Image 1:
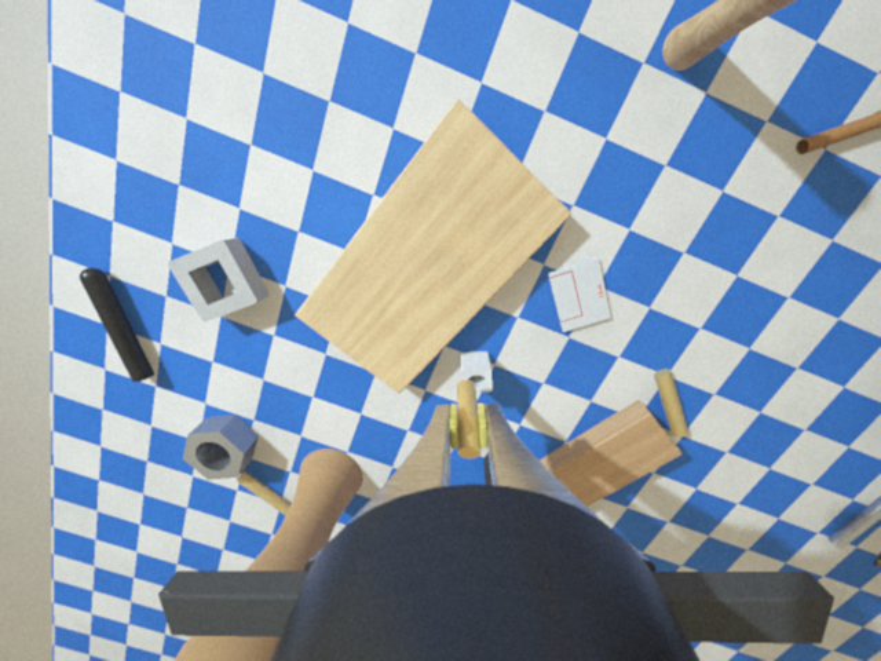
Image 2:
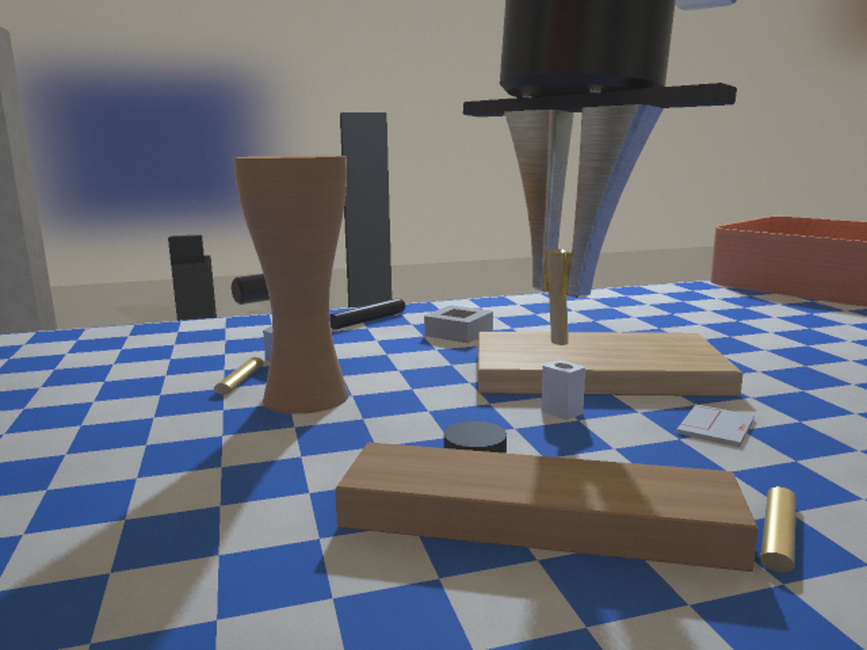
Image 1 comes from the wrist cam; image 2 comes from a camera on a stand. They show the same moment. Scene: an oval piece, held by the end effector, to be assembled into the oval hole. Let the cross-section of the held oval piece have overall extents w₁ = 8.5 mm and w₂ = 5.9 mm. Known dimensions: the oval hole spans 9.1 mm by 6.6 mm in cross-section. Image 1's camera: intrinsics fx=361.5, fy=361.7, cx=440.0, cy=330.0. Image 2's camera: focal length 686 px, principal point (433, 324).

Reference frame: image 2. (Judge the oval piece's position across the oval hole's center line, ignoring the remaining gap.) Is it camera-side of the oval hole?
No.

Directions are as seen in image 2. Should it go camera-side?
Yes.

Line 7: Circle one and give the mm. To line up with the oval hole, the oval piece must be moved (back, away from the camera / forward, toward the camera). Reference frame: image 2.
Forward, toward the camera, 5.5 mm

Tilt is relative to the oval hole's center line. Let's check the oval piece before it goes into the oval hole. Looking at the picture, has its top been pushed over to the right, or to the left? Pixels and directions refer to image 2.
Left

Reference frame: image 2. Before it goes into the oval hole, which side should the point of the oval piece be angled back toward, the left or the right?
It should be angled back toward the left.

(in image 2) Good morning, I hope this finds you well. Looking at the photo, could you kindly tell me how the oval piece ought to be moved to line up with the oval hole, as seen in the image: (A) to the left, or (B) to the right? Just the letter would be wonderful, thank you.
B

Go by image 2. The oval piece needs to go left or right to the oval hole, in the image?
Right

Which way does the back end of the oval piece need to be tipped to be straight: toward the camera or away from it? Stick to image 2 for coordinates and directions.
The back end needs to be tipped away from the camera.

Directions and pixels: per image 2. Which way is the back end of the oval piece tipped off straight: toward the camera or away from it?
The back end is tipped toward the camera.

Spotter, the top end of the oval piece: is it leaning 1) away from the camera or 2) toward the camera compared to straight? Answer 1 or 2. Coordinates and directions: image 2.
2
